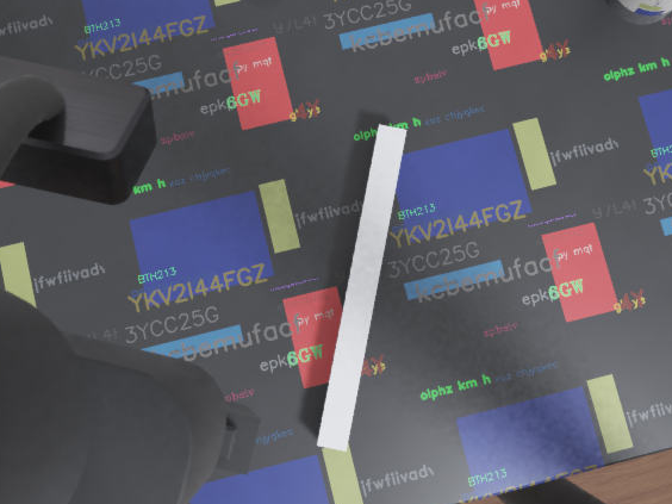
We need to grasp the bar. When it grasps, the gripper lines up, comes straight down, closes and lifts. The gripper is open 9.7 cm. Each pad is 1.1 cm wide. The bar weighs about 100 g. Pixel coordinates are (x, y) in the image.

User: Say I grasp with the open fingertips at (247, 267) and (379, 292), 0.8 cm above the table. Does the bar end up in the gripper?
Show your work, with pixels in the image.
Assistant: Way in: clear.
The fingers overlap it by 1.7 cm from their tips.
Width at the pads: 1.9 cm
Once gripped, the pads press on it head-on.
Weight: about 100 g
Center of mass: (362, 284), 0.3 cm horizontally from the middle of where it's gripped
The pads can hold that.
Answer: Yes
